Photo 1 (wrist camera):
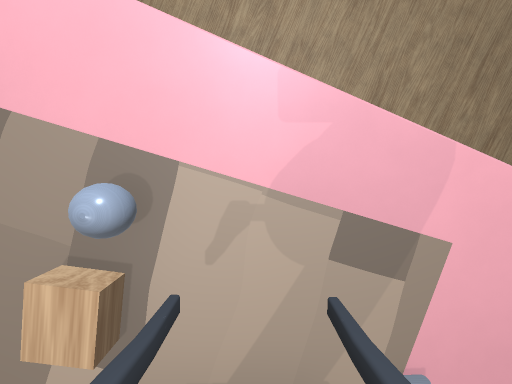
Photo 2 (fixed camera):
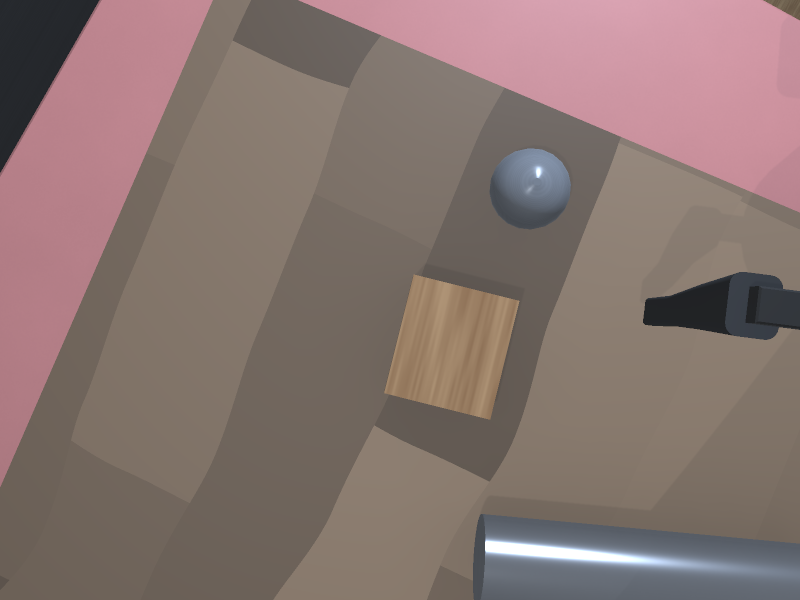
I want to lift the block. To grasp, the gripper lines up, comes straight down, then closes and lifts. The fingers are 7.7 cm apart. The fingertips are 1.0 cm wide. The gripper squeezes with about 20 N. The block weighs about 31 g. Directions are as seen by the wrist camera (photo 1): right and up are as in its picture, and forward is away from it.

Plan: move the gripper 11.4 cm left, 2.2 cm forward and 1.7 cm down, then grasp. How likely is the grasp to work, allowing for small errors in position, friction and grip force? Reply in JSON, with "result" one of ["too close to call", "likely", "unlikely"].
{"result": "likely"}
